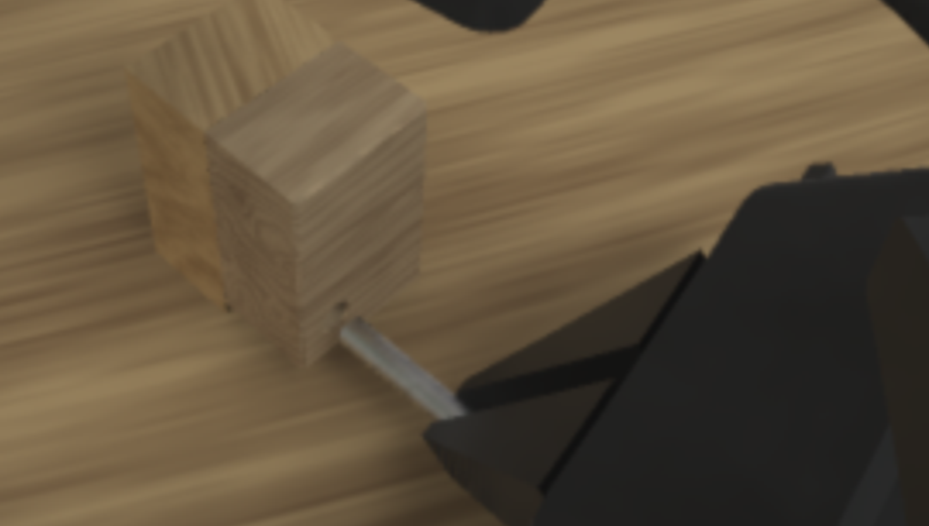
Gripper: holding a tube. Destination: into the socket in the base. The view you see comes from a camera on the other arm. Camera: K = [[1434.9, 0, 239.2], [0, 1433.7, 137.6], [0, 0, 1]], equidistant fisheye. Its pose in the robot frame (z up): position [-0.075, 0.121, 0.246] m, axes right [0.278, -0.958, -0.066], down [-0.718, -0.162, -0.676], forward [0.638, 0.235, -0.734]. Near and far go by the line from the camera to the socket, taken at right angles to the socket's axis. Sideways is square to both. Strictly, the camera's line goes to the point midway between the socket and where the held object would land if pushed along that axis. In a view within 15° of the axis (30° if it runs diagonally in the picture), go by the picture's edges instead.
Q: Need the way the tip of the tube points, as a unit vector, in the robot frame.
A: [0.53, 0.85, 0.00]
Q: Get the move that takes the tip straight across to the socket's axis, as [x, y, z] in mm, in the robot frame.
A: [0.1, 0.0, 0.0]
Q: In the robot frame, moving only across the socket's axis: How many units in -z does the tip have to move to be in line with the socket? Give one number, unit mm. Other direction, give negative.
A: 0.0
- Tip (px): (350, 330)
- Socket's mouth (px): (335, 316)
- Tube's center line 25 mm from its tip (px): (442, 406)
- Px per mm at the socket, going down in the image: 5.1
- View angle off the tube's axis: 66°
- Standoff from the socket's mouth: 4.3 mm
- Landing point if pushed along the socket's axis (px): (335, 317)
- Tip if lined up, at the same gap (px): (350, 329)
